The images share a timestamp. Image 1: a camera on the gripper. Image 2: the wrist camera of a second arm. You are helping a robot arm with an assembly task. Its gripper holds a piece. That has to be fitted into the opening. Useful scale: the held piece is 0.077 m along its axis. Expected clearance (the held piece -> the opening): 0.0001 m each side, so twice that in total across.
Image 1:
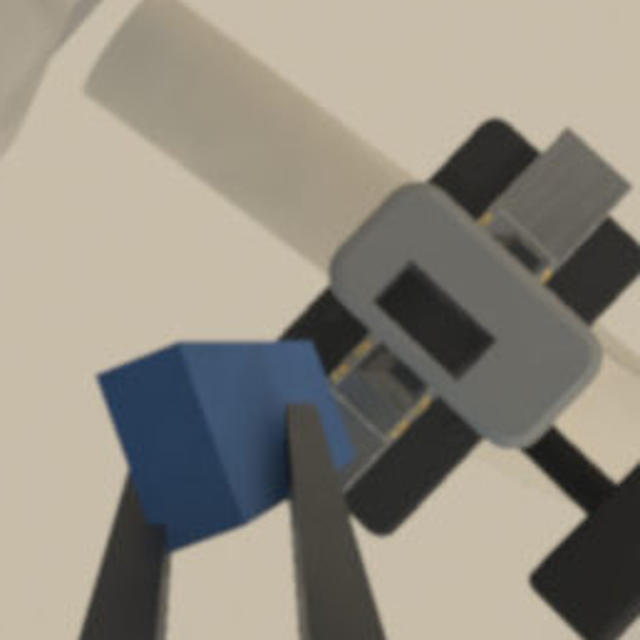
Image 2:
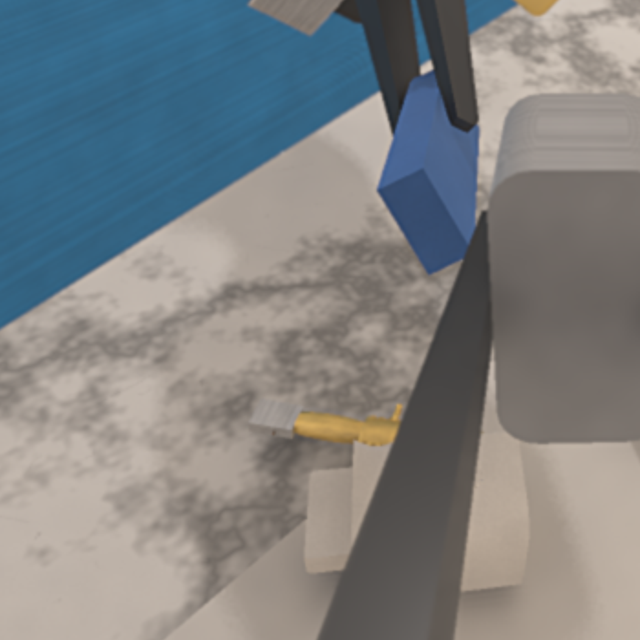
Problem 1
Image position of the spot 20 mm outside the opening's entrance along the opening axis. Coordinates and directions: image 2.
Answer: (560, 179)
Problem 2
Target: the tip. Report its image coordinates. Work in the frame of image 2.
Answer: (425, 222)
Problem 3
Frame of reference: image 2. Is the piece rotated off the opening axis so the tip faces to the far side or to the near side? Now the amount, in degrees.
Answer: 5.8° to the near side
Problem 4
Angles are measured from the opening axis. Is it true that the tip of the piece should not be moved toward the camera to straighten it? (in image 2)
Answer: Yes
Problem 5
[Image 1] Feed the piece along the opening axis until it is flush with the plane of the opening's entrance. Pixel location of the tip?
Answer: (311, 406)
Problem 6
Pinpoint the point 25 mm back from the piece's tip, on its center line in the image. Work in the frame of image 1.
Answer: (274, 419)
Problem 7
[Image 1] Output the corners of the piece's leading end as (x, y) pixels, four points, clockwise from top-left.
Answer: (257, 362), (311, 341), (356, 457), (301, 478)
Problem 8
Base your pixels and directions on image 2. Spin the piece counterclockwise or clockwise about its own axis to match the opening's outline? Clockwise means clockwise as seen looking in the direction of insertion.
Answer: counterclockwise
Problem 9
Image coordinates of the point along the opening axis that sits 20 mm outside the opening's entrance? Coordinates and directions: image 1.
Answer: (438, 317)
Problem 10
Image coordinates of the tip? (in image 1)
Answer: (306, 409)
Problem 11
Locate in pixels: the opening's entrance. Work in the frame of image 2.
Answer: (557, 229)
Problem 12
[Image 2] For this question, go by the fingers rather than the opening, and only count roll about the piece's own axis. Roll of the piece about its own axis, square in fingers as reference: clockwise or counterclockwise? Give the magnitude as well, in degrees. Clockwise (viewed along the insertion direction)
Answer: 20.8° counterclockwise
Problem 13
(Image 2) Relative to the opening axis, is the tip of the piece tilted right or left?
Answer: right
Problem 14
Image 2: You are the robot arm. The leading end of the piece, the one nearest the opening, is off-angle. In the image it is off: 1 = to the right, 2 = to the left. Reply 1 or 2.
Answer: 1
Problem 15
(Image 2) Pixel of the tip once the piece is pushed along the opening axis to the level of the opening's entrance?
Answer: (415, 256)
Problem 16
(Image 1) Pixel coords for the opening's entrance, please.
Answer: (434, 320)
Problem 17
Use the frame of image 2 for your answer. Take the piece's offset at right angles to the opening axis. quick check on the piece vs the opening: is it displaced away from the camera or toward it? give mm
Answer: away from the camera, 9.9 mm
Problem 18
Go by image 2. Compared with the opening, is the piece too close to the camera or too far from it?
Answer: Too far
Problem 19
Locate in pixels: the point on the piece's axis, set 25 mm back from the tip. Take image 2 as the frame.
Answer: (434, 174)
